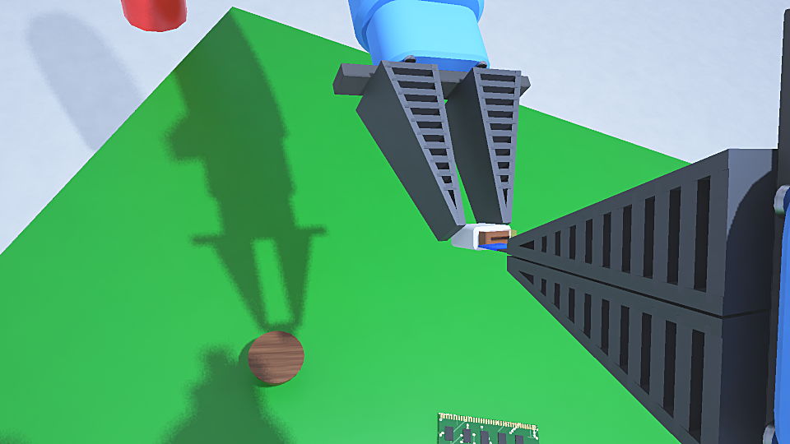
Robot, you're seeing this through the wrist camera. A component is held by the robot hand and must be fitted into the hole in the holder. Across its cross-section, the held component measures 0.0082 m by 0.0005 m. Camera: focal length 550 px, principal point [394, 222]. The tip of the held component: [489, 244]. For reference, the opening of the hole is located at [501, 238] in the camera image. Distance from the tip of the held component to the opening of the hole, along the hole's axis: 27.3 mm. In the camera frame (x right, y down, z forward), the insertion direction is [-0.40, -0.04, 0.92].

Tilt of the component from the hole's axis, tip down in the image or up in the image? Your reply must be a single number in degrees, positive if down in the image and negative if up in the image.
-2
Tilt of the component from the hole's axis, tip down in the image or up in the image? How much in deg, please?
up, 2°
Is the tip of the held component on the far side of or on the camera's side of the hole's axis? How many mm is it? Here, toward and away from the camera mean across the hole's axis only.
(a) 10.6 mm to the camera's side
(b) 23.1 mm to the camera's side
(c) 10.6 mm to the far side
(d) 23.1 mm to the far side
b
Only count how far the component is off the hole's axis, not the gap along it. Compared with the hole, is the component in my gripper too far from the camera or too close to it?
It's too close to the camera.
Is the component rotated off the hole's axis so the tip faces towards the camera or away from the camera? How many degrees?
towards, 1°
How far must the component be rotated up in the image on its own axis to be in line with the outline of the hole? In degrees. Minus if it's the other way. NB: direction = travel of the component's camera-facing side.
1
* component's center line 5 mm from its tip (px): [499, 246]
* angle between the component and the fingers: 0°
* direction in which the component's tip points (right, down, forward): [-0.40, -0.07, 0.91]
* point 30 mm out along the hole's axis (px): [557, 245]
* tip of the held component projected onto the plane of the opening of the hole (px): [445, 238]
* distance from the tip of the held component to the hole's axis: 23.2 mm
